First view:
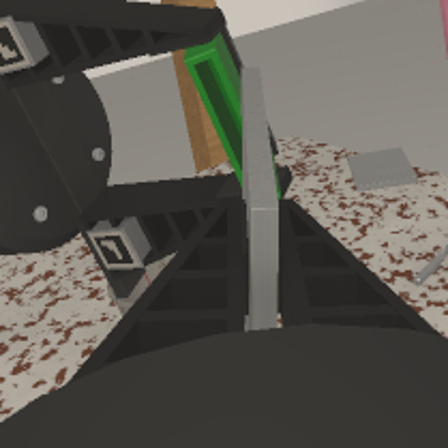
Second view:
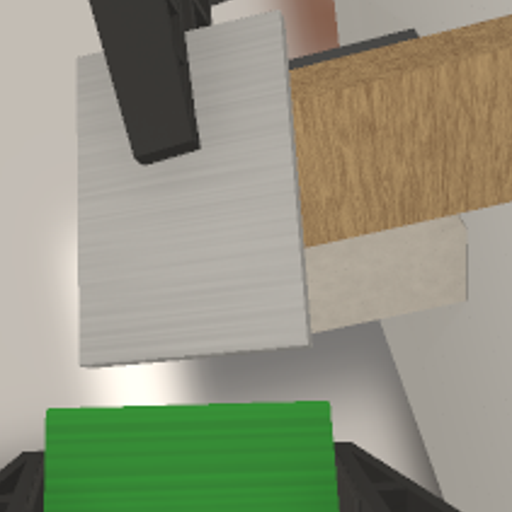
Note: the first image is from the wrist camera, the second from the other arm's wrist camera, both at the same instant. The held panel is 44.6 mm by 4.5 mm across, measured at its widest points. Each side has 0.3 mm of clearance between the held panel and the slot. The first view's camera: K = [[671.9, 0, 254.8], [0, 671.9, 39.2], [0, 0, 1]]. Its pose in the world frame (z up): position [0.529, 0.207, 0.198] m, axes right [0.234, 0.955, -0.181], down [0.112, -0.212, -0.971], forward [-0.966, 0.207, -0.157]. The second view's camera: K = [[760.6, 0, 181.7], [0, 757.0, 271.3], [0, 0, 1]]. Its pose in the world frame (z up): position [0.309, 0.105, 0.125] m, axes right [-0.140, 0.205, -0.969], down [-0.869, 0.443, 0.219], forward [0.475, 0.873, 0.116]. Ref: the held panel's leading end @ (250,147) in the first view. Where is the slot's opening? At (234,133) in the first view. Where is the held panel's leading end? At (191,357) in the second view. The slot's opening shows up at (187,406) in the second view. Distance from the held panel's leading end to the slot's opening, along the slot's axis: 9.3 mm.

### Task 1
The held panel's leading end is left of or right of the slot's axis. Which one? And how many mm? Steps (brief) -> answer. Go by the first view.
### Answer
Leading end at (250,147), slot at (234,133)
Gap along the axis ≈ 9.3 mm
Pushed straight in, it lands at (248,131)
Its miss has a component of 14.1 px right
Scale that way ≈ 3.64 px/mm
Offset = 14.1 / 3.64 = 3.9 mm
Answer: Right, 3.9 mm
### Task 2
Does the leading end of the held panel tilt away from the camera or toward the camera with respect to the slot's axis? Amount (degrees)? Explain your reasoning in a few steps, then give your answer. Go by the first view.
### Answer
Leading end at (250,147)
50 mm back along its center line: (259,264)
If it were straight, that would be at (263,265)
The difference has a component of 1.5 px toward the camera
At about 4.47 px/mm, that's 1.5 / 4.47 = 0.3 mm
Its rear end leans asin(0.3 / 50) = 0° that way
Answer: 0 degrees
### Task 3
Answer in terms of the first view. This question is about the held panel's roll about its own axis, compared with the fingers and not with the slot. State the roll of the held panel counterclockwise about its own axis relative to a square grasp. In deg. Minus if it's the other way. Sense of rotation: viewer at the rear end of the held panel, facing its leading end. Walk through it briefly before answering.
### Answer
Across its leading end, its midline runs from (241,147) to (259,147)
Square in the fingers, that would run from (241,147) to (259,147)
So it's rolled about 0°
Answer: 0
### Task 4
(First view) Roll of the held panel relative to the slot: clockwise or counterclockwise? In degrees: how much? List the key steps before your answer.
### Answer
Across its leading end, its midline runs from (241,147) to (259,147)
Matched to the slot, that would run from (242,150) to (258,144)
So it's rolled about 22° clockwise
Answer: Clockwise, 22 degrees
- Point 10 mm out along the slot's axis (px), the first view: (235,149)
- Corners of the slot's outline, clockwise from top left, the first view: (193,65), (211,57), (273,196), (256,203)
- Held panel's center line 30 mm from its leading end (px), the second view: (184,206)
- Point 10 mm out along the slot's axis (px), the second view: (186,351)
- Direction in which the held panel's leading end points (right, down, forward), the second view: [0.04, 0.97, -0.25]
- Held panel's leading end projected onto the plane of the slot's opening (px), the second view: (193,408)
